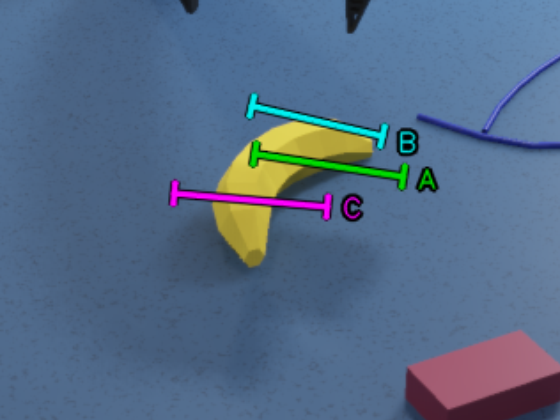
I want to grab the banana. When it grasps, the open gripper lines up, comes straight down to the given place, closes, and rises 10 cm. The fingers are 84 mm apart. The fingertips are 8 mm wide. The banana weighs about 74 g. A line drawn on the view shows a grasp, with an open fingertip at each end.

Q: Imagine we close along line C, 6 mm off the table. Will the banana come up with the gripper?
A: Yes
